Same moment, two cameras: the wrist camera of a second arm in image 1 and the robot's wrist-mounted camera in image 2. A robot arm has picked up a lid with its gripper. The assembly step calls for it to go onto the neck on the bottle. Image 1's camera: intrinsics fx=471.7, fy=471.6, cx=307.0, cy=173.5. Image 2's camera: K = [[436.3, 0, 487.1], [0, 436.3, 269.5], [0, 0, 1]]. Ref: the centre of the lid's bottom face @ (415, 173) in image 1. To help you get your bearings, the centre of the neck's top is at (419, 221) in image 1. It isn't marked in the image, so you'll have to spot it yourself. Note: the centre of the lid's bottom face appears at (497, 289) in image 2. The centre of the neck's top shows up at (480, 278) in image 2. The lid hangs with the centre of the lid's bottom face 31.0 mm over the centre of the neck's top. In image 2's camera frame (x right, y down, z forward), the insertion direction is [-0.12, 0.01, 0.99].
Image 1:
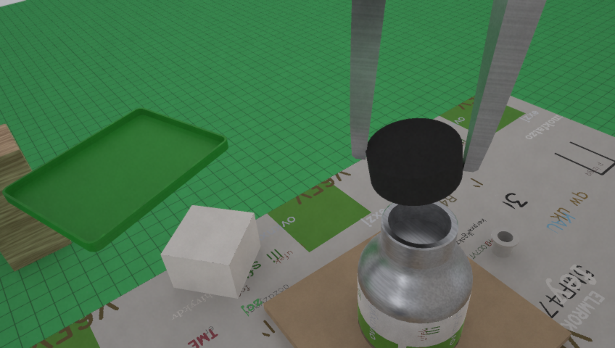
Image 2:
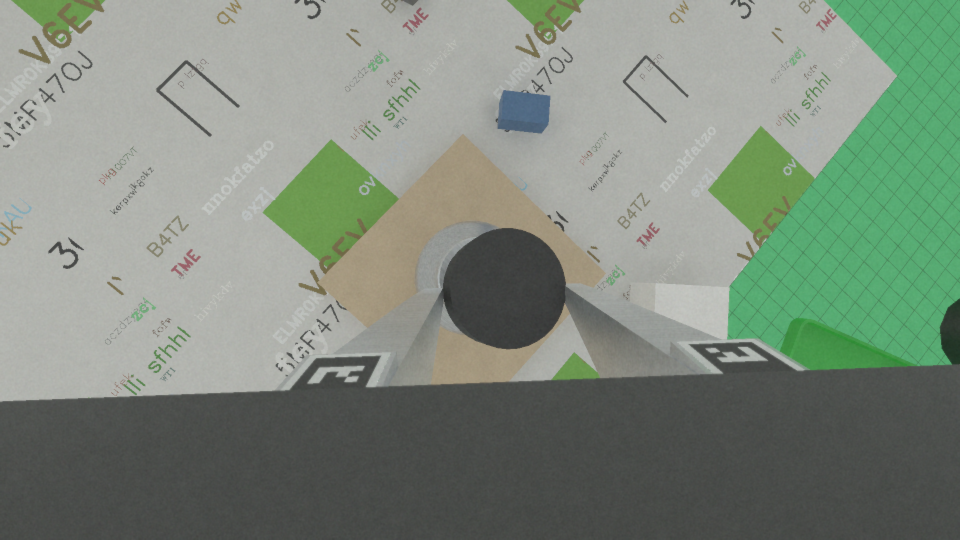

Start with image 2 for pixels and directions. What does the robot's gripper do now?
Swing the lid's rear end 7.7° left and 4.0° toward the bottom of the picture, pivoting on its leading end. Move the lid 4.5 mm left and 4.9 mm toward the top of the picture. Then slide it straight on.
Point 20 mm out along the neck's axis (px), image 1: (422, 195)
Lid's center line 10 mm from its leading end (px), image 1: (414, 160)
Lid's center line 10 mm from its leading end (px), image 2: (503, 288)
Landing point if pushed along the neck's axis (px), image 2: (488, 287)
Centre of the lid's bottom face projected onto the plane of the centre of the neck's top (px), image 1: (411, 214)
